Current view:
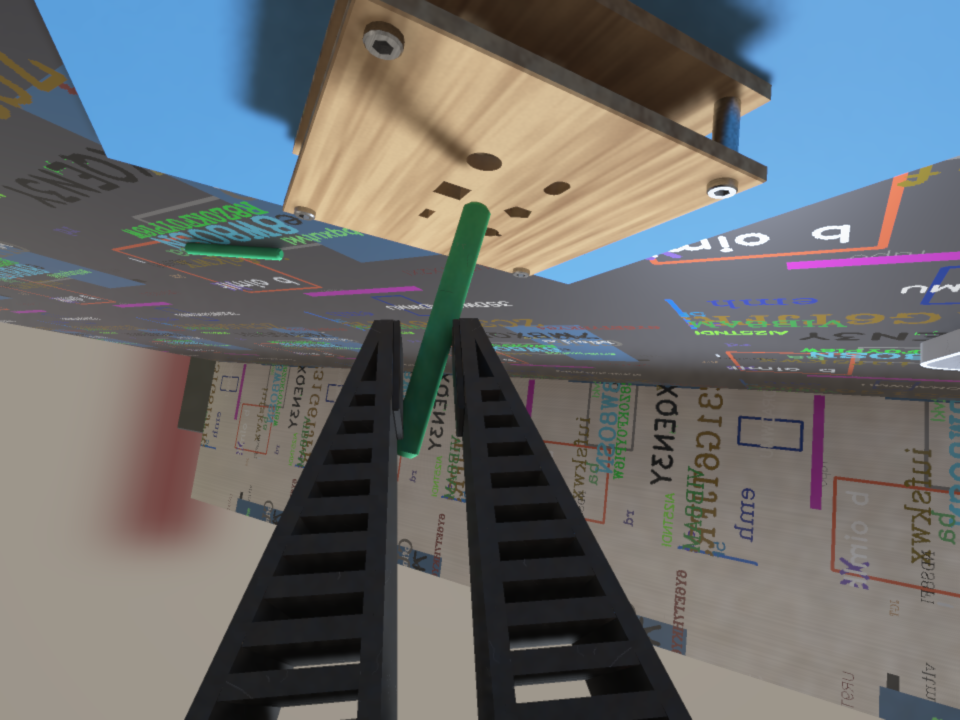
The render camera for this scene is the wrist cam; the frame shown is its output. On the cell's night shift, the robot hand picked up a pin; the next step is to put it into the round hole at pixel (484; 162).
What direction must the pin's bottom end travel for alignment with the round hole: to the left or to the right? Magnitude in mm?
0.0 mm
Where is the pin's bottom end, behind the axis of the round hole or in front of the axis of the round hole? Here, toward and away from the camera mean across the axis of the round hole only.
behind
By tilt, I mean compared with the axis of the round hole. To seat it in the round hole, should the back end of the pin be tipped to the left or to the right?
right
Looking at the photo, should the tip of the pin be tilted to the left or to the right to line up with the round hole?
To the left.
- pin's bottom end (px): (478, 205)
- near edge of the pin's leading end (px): (479, 202)
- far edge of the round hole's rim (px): (483, 170)
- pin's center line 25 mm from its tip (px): (444, 317)
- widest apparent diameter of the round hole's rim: 36 px
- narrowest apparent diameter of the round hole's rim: 18 px
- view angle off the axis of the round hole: 62°
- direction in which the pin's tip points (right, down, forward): [0.28, -0.95, 0.13]
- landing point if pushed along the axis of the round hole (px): (482, 176)
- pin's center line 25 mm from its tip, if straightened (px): (464, 321)
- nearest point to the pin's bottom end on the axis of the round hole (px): (480, 193)
